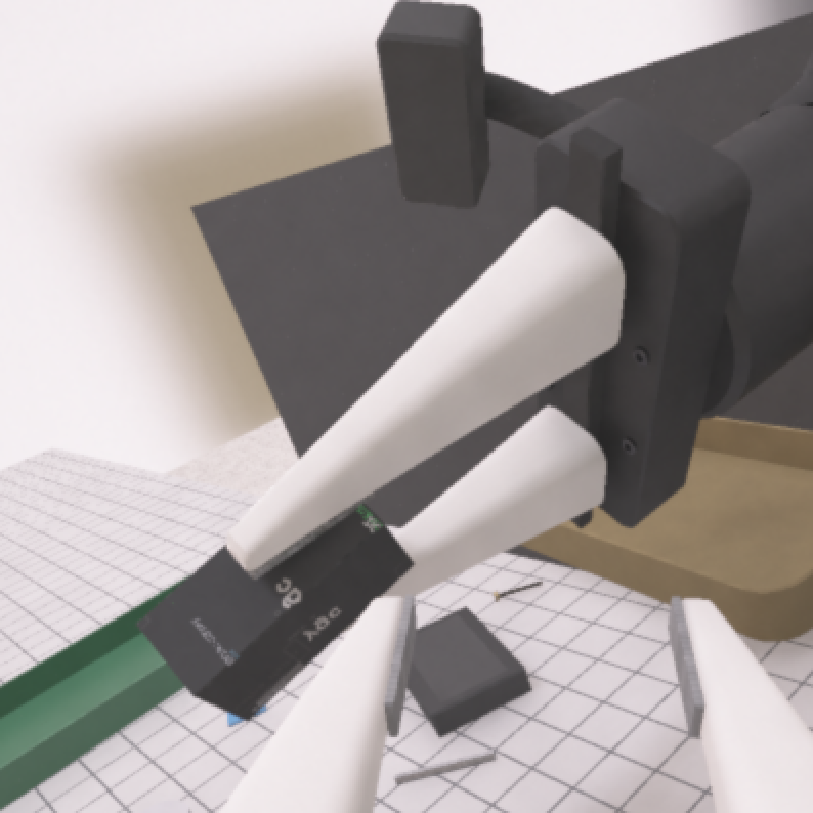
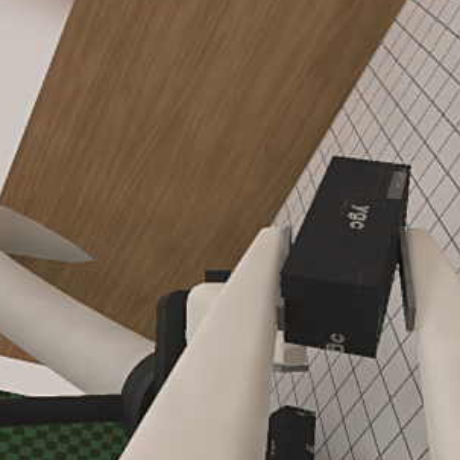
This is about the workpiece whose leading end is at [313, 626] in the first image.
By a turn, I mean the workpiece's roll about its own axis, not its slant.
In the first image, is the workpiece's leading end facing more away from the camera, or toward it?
toward

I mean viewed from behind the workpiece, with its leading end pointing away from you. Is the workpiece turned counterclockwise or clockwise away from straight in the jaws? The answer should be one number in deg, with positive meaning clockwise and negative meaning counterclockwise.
13

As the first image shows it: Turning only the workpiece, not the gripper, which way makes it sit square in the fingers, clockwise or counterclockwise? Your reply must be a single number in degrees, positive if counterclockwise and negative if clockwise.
-13
